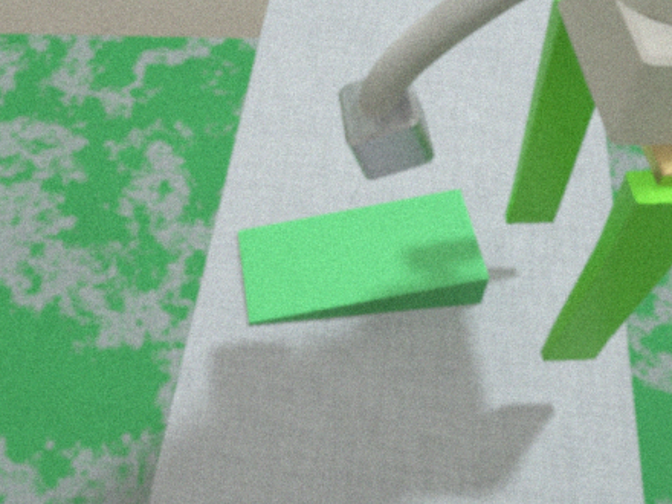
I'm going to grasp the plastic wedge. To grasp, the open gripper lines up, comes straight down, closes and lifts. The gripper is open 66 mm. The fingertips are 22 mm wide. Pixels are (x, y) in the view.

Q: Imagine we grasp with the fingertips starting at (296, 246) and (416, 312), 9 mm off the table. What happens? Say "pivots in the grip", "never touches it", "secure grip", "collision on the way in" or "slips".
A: collision on the way in
